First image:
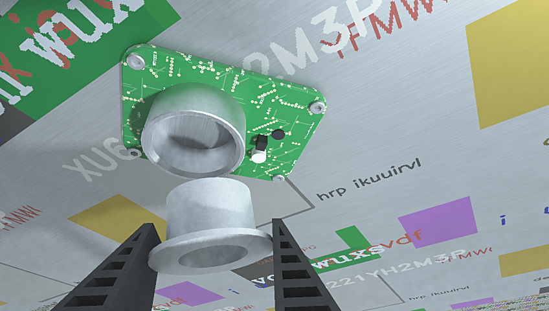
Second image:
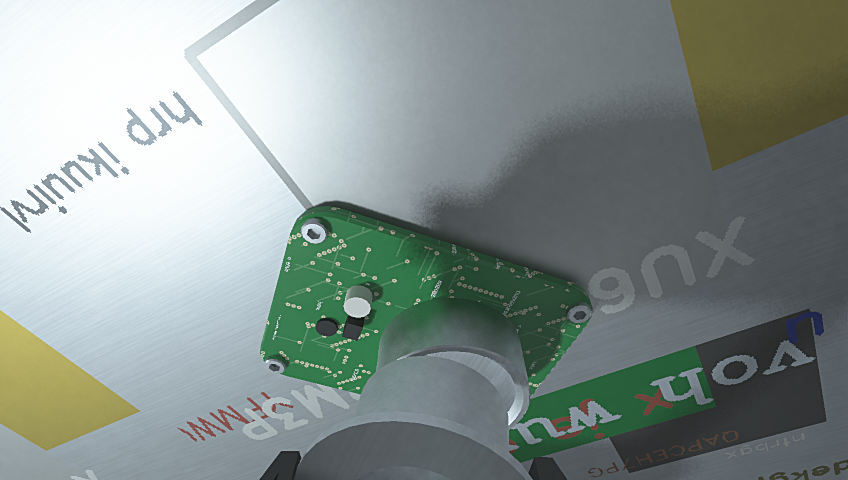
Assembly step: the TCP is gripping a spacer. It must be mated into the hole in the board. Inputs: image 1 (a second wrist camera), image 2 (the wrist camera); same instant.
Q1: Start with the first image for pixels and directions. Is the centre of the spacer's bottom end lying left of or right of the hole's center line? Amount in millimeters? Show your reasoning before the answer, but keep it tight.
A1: Leading end at [209, 198], hole at [194, 150]
Gap along the axis ≈ 14.1 mm
Pushed straight in, it lands at [212, 170]
Its miss has a component of 21.5 px right
Scale that way ≈ 2.5 px/mm
Offset = 21.5 / 2.5 = 8.6 mm
=> right, 8.6 mm
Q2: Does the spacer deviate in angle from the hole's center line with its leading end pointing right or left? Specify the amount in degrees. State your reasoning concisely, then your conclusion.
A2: Leading end at [209, 198]
20 mm back along its center line: [213, 248]
If it were straight, that would be at [203, 245]
The difference has a component of 10.2 px right
At about 2.85 px/mm, that's 10.2 / 2.85 = 3.6 mm
Its rear end leans asin(3.6 / 20) = 10° that way, so its leading end points left
=> left, 10°
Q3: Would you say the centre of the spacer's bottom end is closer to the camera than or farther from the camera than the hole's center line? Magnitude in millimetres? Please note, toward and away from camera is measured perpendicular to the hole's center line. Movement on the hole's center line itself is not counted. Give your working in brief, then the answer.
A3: The first image: leading end at [209, 198], hole at [194, 150]
The second image: leading end at [432, 416], hole at [451, 401]
Let g be the gap along the axis, d the offset away from the first image's camera, and s the offset to the right in the first image
s ≈ 8.6 mm
In the first image it looks 17.7 mm out along the axis: 0.74 g + 0.67 d - 0.03 s = 17.7
In the second image it looks 3.1 mm out along the axis: 0.79 g - 0.57 d - 0.21 s = 3.1
Solving: g = 14.2 mm, d = 11.1 mm
=> farther, 11.1 mm
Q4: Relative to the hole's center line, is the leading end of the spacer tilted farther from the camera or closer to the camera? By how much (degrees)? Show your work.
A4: If it were straight, the spacer would be seen about 56° from end-on
It's seen about 63° from end-on
Its rear end leans 63 - 56 = 7° farther from the camera, so its leading end points closer to the camera
=> closer, 7°
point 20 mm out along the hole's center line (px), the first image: [186, 191]
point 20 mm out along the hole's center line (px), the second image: [454, 477]
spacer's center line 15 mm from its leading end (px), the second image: [421, 476]
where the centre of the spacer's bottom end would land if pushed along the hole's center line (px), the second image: [432, 365]
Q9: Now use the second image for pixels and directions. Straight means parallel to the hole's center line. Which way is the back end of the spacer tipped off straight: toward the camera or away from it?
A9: The back end is tipped toward the camera.
